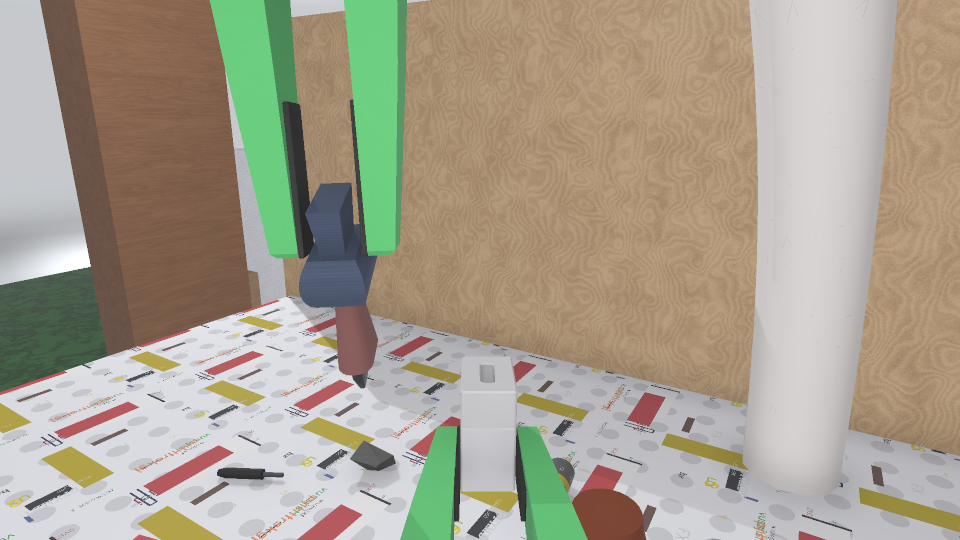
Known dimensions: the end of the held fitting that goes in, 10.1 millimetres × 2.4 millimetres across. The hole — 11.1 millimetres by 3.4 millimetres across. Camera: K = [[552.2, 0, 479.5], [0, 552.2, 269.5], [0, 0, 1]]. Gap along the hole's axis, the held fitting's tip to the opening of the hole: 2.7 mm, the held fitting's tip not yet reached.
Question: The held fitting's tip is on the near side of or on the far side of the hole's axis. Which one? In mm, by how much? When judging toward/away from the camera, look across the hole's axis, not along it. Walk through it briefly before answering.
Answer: Leading end at (364, 380), hole at (487, 372)
Gap along the axis ≈ 2.7 mm
Pushed straight in, it lands at (364, 390)
Its miss has a component of 13.6 px to the near side
Scale that way ≈ 1.83 px/mm
Offset = 13.6 / 1.83 = 7.4 mm
Final answer: 7.4 mm to the near side
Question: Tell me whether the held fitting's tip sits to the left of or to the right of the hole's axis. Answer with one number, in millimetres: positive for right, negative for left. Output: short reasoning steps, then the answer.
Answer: Leading end at (364, 380), hole at (487, 372)
Gap along the axis ≈ 2.7 mm
Pushed straight in, it lands at (364, 390)
Its miss has a component of 123.4 px left
Scale that way ≈ 4.16 px/mm
Offset = 123.4 / 4.16 = 29.7 mm
Final answer: -29.7
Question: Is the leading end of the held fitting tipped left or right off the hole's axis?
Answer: Right
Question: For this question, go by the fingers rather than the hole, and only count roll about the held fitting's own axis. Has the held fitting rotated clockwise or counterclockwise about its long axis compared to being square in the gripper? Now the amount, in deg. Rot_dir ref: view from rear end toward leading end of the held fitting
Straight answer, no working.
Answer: 0°
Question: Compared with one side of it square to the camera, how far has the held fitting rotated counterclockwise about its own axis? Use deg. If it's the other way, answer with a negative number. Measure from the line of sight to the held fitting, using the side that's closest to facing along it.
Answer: -16
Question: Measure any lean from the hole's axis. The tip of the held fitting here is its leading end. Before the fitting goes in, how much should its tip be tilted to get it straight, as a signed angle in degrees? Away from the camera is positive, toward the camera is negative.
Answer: -18°
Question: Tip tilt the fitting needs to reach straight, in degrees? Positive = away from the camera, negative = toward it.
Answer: -18°
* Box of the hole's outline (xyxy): [480, 363, 495, 382]
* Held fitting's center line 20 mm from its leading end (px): (350, 311)
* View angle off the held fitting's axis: 48°
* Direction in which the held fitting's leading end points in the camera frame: [0.03, 0.84, 0.54]
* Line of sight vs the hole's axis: 65°
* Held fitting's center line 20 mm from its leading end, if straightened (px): (359, 297)
